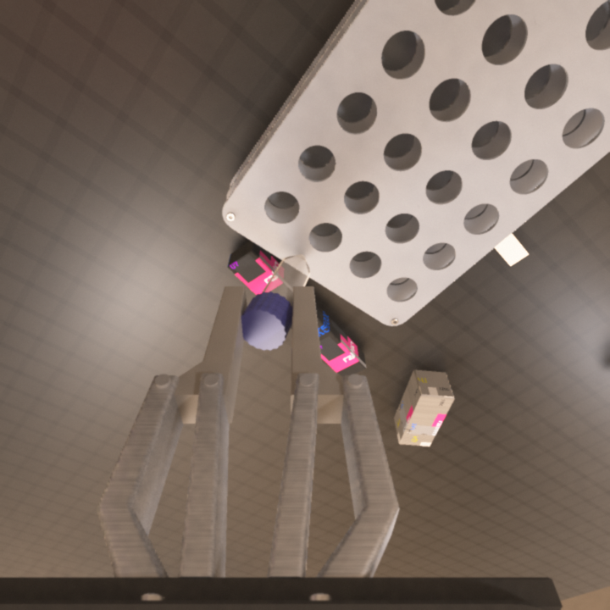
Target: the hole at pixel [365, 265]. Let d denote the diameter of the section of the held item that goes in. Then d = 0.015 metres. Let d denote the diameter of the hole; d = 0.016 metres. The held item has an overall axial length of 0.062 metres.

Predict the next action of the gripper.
Swing the held item's rear end 13° right and 7° away from the camera, pivoting on its tip. Shift the held item 31.1 mm right and 8.6 mm away from the camera. Then guide it straight in.
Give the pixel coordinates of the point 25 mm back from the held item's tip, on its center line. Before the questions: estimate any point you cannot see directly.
(287, 282)
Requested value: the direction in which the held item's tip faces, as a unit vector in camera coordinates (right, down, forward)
[0.24, -0.53, 0.81]
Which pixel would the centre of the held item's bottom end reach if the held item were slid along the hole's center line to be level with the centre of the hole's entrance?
(301, 257)
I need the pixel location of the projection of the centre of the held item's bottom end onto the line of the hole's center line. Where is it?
(365, 265)
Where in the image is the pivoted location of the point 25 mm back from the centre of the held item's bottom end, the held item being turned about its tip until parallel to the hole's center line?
(301, 288)
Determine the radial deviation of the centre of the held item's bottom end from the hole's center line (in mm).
32.2 mm
